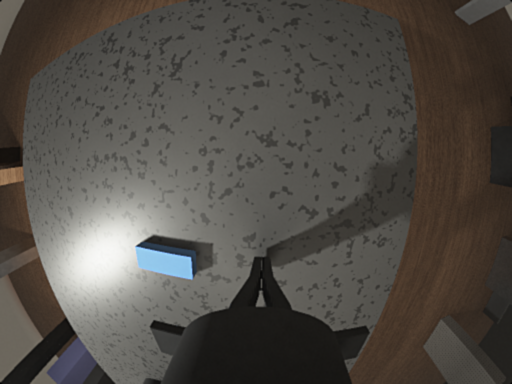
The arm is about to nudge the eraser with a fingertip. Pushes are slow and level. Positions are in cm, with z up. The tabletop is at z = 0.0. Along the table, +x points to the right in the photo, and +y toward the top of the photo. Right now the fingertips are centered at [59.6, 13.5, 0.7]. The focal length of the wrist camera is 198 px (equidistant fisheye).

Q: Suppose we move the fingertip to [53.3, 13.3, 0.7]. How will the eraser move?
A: It slides along with almost no turn.
